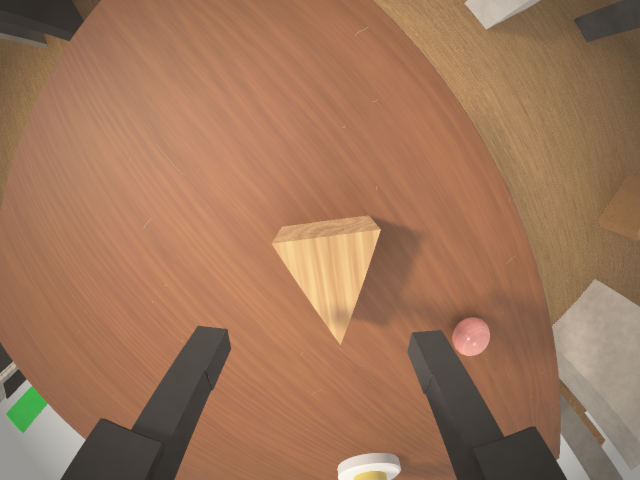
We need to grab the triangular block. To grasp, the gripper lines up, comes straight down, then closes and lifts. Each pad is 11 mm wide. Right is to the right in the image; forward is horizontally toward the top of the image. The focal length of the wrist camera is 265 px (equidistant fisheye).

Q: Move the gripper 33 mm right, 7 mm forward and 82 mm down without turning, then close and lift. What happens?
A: A finger hits the triangular block on the way in.

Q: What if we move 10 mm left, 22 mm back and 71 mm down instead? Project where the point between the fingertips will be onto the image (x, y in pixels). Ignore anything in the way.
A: (306, 303)

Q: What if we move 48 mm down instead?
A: (320, 291)
